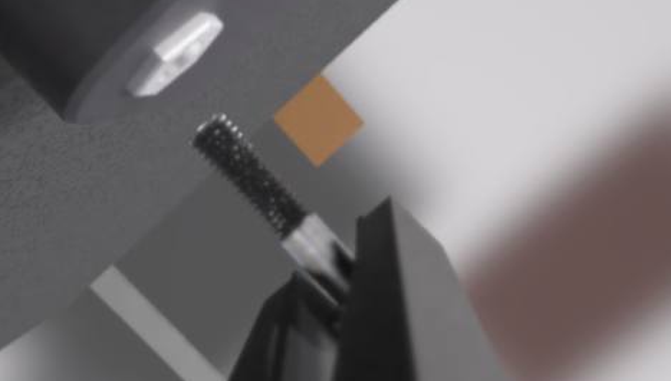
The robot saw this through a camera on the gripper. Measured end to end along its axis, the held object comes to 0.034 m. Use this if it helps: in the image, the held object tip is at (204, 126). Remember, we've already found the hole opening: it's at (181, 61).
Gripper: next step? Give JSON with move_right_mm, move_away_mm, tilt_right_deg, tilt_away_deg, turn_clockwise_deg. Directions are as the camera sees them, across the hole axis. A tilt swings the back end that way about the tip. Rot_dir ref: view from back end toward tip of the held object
{"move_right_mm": 3.4, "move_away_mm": 1.8, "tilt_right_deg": 0, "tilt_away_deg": 0, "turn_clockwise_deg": 0}
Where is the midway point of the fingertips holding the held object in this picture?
(351, 267)
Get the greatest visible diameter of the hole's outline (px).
58 px
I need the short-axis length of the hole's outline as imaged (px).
11 px
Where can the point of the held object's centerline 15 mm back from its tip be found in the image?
(286, 216)
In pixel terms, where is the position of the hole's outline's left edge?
(159, 81)
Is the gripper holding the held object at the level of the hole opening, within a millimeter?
no
